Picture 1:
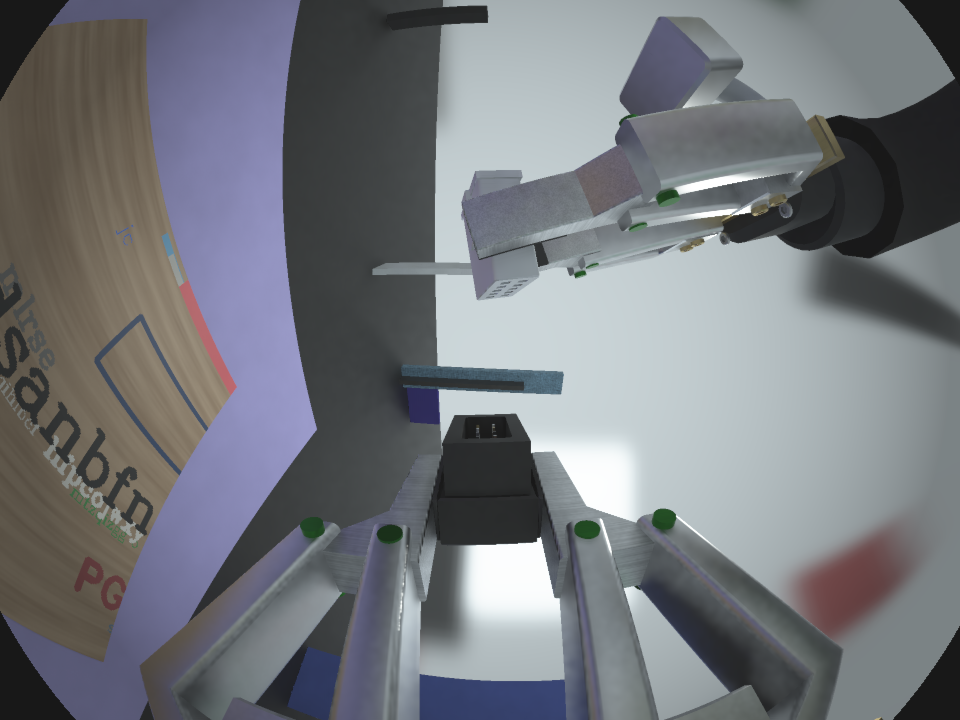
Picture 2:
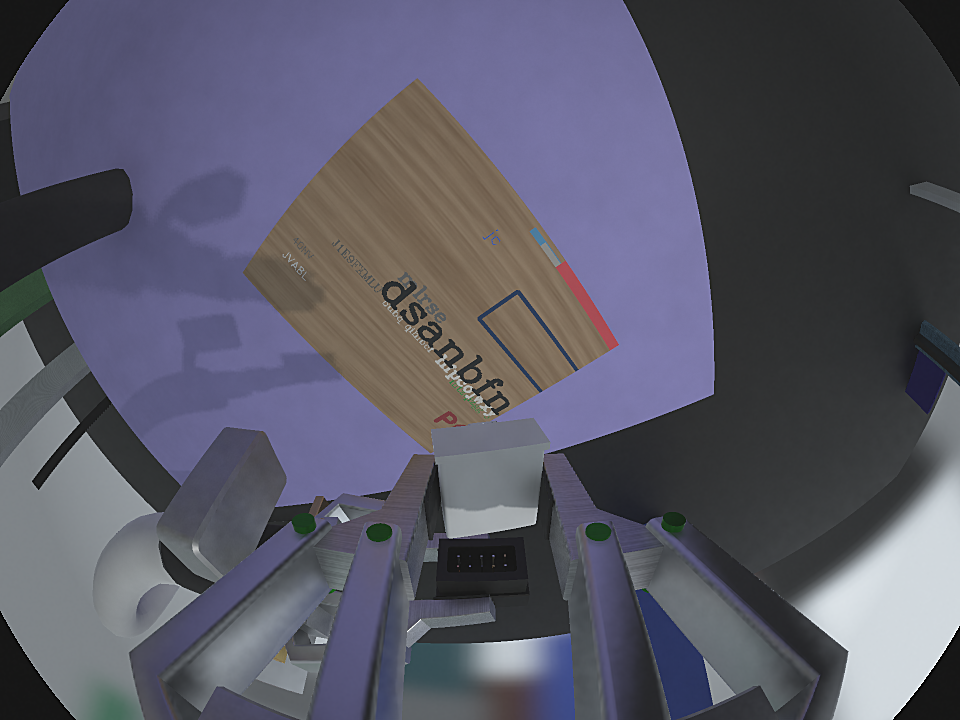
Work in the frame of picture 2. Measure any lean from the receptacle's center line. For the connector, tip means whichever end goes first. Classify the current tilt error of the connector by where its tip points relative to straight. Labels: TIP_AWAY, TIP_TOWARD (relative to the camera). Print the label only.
TIP_TOWARD
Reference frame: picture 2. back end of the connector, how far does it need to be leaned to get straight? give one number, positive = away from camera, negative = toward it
-7.7°
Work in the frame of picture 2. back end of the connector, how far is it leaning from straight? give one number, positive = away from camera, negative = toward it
+7.7°
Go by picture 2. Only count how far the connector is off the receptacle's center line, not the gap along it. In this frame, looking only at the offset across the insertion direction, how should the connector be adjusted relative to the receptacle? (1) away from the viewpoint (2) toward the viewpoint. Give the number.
1
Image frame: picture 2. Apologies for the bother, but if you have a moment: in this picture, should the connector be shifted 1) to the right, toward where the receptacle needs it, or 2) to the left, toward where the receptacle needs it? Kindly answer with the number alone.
2
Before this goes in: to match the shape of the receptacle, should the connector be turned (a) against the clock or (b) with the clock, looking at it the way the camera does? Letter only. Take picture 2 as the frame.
b
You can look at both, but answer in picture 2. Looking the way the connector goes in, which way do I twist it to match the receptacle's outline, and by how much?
Clockwise, 11.0°
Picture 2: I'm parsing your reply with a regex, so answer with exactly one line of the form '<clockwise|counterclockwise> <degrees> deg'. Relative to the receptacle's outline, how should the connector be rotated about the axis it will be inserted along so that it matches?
clockwise 11.0 deg
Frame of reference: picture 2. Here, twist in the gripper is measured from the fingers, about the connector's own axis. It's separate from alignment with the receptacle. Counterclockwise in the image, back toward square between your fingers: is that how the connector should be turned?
No
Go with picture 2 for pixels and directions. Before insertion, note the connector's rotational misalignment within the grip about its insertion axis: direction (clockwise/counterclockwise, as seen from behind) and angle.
Counterclockwise, 12.7°
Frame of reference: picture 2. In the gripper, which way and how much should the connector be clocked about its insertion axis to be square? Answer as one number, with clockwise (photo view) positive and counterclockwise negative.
12.7°
